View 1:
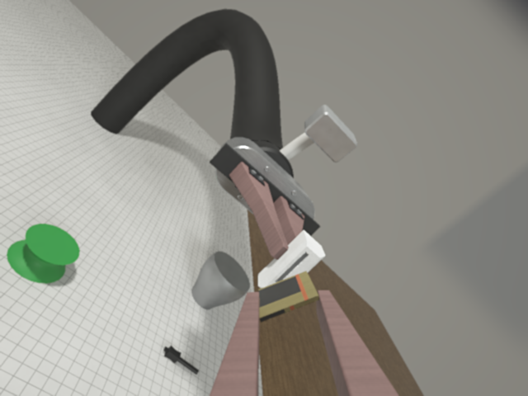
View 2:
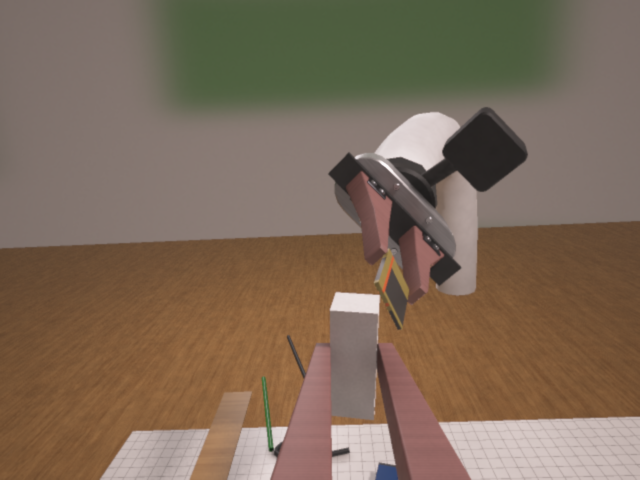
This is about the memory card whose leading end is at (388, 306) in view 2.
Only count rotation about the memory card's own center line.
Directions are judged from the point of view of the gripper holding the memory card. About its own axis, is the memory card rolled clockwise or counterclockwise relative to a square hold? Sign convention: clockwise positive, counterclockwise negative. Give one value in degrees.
-20
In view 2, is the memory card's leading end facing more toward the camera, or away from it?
toward
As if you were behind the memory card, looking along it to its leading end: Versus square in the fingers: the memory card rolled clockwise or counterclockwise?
counterclockwise
